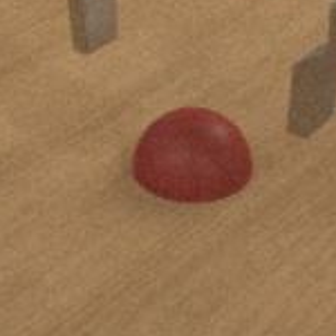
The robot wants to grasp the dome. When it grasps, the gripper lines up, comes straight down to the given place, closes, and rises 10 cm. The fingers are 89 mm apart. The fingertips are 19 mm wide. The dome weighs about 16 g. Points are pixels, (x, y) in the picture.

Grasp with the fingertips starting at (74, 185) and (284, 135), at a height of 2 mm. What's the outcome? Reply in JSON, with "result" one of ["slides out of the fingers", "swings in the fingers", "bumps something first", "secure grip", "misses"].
{"result": "secure grip"}
